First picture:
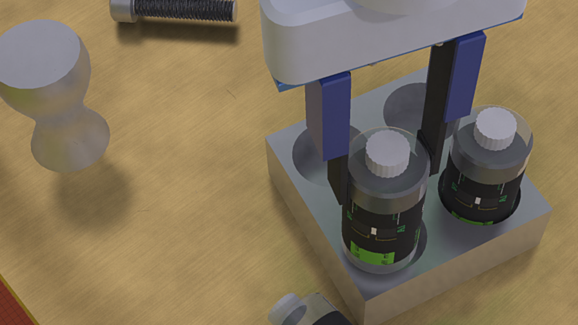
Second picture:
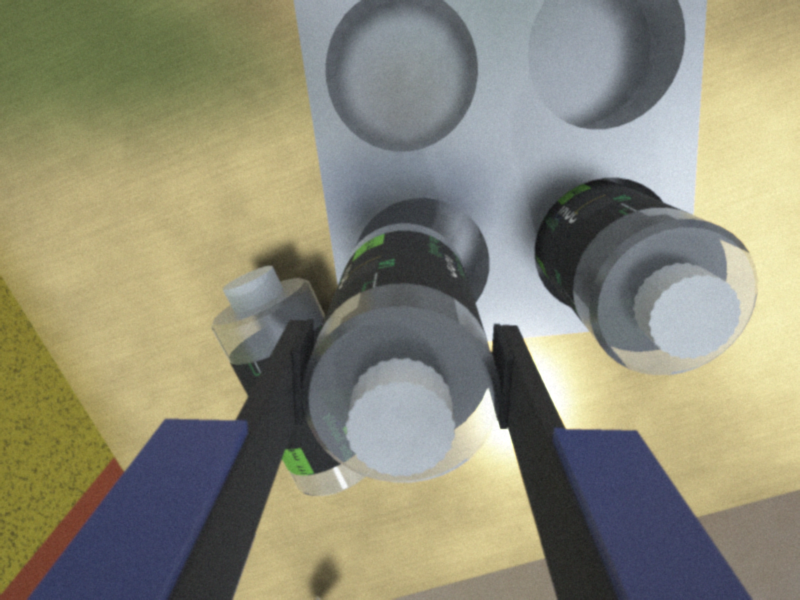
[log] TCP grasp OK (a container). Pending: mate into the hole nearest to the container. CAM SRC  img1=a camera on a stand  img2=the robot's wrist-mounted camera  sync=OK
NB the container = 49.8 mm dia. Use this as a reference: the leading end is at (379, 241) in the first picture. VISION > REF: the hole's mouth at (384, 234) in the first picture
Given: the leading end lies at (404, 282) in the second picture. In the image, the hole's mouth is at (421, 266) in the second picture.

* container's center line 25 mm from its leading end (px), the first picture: (380, 222)
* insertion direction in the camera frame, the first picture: [0.04, 0.55, 0.84]
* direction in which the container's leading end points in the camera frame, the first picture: [0.04, 0.55, 0.84]
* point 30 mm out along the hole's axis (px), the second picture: (422, 289)
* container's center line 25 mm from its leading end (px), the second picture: (404, 303)
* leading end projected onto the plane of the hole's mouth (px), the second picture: (404, 279)
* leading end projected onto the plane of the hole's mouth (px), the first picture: (378, 244)
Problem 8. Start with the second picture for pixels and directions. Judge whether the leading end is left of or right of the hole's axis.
left
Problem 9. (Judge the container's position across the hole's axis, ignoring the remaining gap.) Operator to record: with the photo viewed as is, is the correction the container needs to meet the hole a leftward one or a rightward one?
Rightward
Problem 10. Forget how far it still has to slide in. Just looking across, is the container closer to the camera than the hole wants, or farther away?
farther away
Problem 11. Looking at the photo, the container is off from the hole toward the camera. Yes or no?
No
